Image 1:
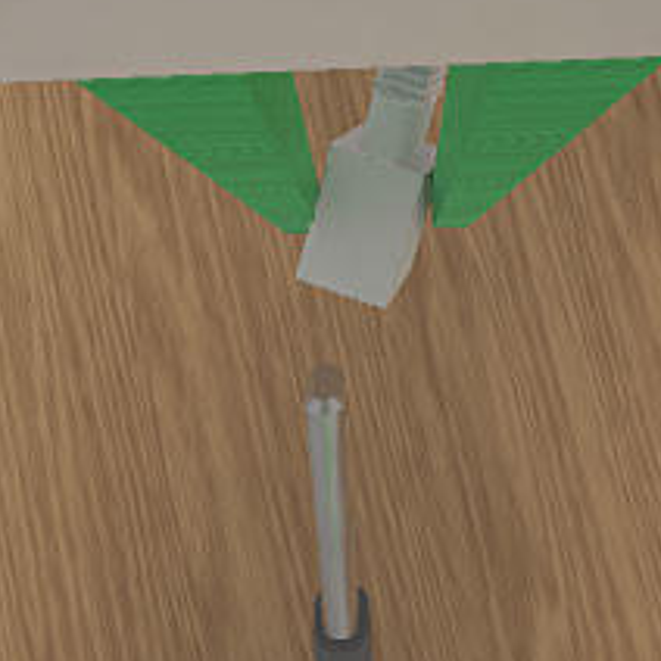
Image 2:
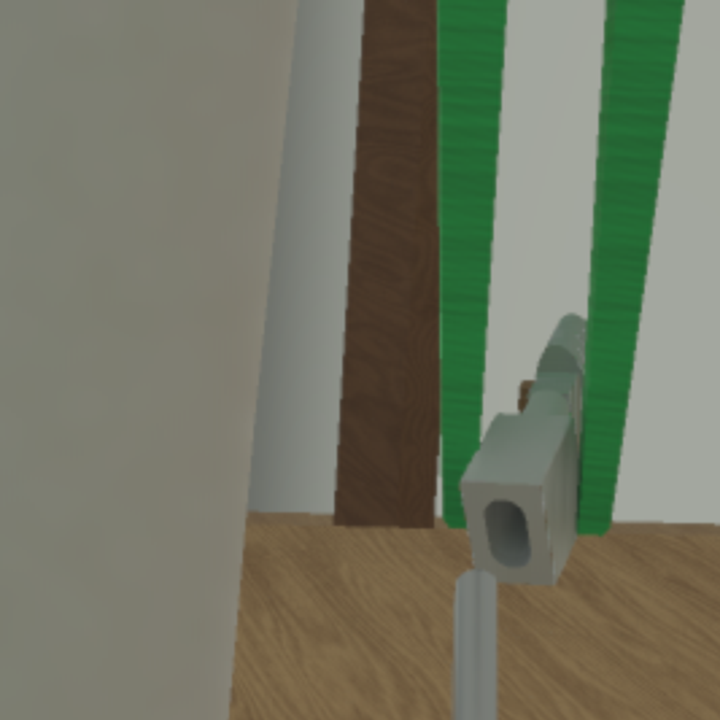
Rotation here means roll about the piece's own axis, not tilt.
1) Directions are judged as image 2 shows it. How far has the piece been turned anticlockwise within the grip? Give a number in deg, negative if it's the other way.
13

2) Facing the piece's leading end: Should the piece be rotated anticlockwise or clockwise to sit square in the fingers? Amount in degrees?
13° clockwise
